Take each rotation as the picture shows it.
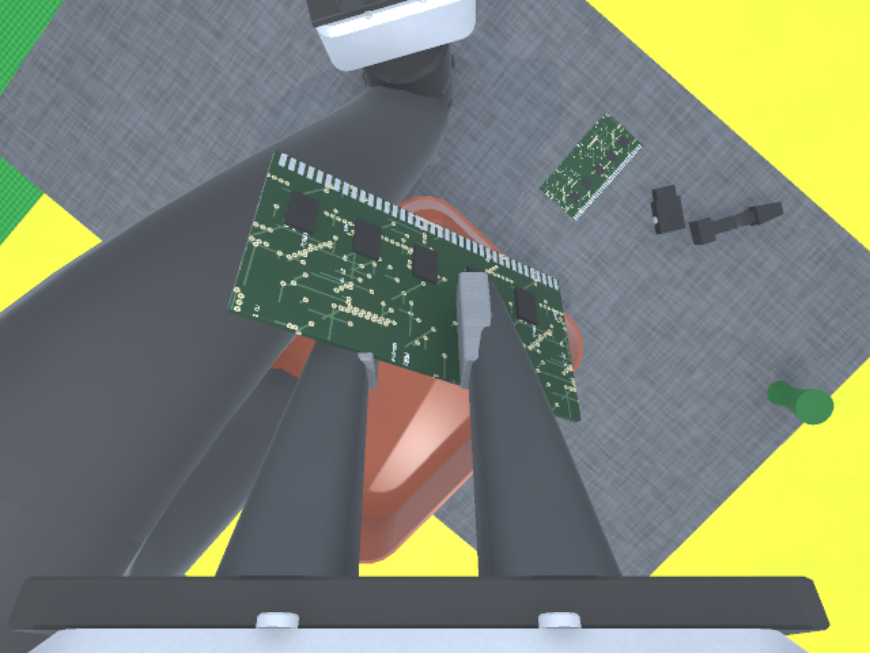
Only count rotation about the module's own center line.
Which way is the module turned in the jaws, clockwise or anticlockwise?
clockwise
